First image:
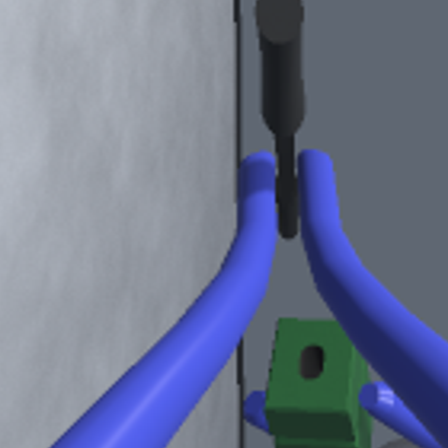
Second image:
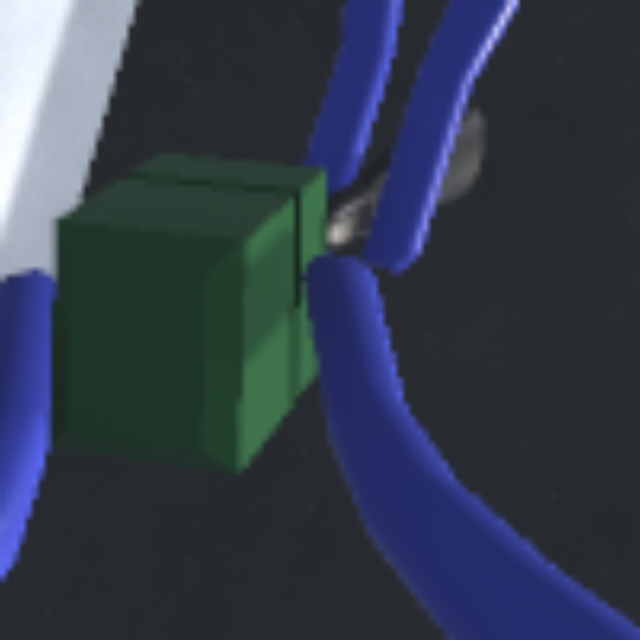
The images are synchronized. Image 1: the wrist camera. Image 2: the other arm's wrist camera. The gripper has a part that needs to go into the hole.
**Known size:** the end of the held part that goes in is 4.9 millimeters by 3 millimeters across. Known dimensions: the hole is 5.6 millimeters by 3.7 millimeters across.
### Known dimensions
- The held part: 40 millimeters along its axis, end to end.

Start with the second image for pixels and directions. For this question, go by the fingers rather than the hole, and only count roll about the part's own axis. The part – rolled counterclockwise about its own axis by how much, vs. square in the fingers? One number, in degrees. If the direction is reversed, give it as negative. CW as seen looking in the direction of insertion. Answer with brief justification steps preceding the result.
Across its tip, its midline runs from (309, 226) to (329, 233)
Square in the fingers, that would run from (309, 226) to (329, 233)
So it's rolled about 0°
So: 0
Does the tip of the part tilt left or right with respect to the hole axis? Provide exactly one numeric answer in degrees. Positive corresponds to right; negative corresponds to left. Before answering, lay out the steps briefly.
Tip at (319, 229)
30 mm back along its center line: (427, 166)
If it were straight, that would be at (387, 160)
The difference has a component of 39.9 px right
At about 9.81 px/mm, that's 39.9 / 9.81 = 4.1 mm
Its back end leans asin(4.1 / 30) = 8° that way, so its tip points left
So: -8
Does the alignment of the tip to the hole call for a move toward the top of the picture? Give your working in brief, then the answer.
Tip at (319, 229), hole at (240, 257)
Gap along the axis ≈ 25.1 mm
Pushed straight in, it lands at (241, 309)
Its miss has a component of 51.8 px toward the bottom of the picture
Scale that way ≈ 13.59 px/mm
Offset = 51.8 / 13.59 = 3.8 mm
So: Yes
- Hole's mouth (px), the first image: (311, 362)
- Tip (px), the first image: (288, 231)
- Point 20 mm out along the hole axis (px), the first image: (289, 278)
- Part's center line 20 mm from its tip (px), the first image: (284, 130)
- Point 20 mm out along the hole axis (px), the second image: (305, 198)
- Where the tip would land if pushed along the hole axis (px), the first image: (315, 338)
